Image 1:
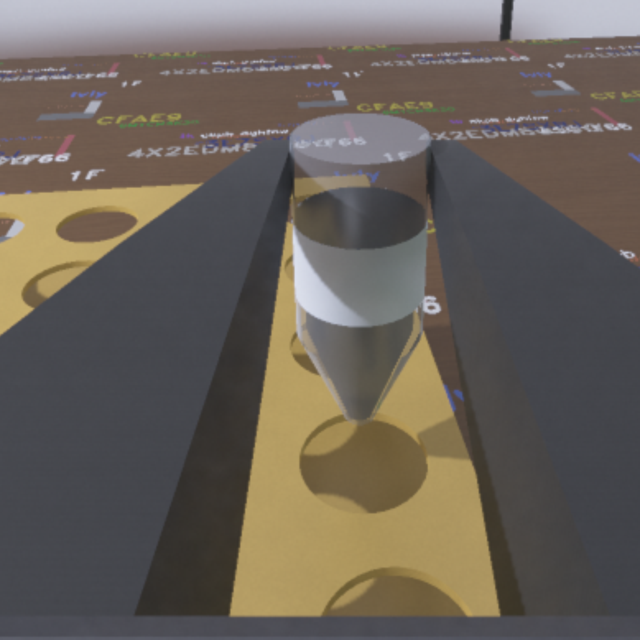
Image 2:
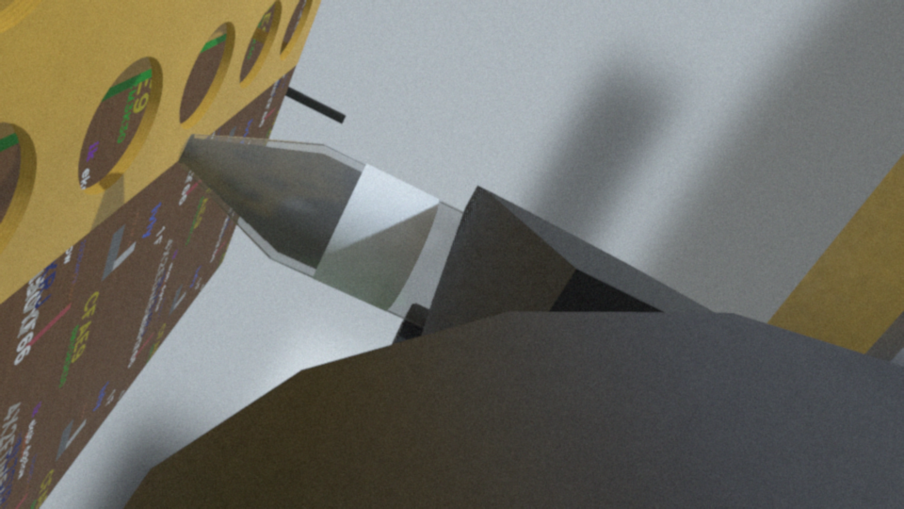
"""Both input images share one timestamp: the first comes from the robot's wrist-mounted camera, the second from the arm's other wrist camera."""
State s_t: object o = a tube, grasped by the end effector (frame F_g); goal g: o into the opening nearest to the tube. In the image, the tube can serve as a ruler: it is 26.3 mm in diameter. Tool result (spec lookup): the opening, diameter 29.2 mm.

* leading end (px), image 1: (359, 414)
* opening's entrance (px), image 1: (363, 458)
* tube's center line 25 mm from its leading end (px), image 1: (359, 319)
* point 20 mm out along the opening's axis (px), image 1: (364, 387)
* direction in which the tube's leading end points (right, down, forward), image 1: [0.00, 0.93, 0.37]
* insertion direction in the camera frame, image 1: [0.00, 0.93, 0.37]
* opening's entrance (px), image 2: (123, 126)
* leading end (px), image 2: (186, 149)
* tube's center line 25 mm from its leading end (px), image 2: (303, 204)
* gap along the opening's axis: 11.8 mm
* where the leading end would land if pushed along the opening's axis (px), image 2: (127, 121)
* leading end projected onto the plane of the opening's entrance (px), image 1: (359, 454)

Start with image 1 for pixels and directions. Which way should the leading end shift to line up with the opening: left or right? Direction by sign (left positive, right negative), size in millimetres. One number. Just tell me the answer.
-1.0

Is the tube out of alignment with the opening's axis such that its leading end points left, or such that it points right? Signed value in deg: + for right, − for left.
0

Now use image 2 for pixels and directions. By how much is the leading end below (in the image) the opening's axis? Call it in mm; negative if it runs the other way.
-1.3

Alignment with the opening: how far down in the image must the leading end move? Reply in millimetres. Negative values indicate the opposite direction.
+1.3
